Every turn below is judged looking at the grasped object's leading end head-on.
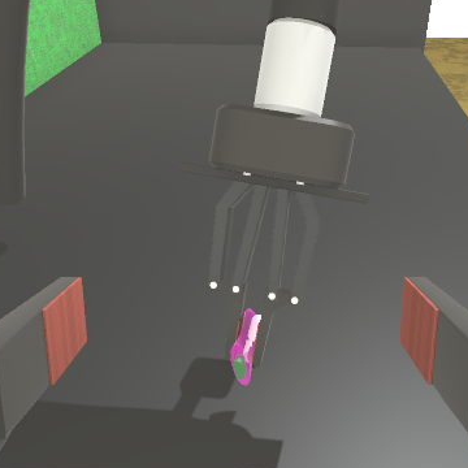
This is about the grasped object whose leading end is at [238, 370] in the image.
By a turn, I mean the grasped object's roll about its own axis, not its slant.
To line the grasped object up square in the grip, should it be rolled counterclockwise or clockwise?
Clockwise
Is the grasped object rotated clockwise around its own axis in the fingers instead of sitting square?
No
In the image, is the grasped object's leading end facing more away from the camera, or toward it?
Toward
